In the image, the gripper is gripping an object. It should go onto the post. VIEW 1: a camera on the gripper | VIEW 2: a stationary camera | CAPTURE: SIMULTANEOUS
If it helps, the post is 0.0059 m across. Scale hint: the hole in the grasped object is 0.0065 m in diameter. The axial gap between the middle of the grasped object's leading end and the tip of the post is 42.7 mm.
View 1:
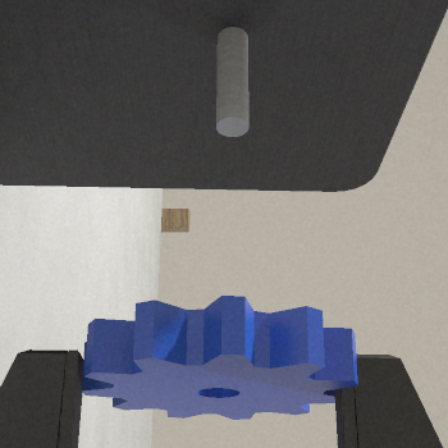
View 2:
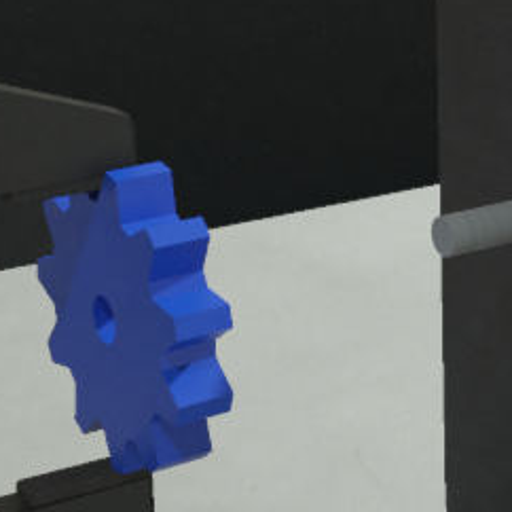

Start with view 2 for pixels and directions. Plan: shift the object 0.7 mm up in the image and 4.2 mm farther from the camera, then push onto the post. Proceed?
No. That move goes the wrong way. Shift the object 0.7 mm up in the image and 4.2 mm closer to the camera. Then slide it straight on.
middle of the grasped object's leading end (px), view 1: (219, 344)
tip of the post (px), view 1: (232, 127)
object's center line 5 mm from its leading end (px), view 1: (218, 375)
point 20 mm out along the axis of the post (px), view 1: (232, 225)
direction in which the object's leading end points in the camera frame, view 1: [0.01, -0.95, 0.33]
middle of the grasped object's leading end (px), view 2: (157, 306)
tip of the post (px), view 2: (442, 236)
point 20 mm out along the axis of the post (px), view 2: (320, 264)
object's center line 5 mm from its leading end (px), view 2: (123, 314)
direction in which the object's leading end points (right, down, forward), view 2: [0.81, -0.13, 0.58]
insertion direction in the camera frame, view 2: [0.82, -0.12, 0.55]
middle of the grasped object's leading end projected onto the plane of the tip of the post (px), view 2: (428, 244)
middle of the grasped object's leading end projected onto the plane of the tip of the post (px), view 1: (221, 114)
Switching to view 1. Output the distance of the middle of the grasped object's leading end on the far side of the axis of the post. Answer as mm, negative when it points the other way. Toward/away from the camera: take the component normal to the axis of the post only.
-3.8
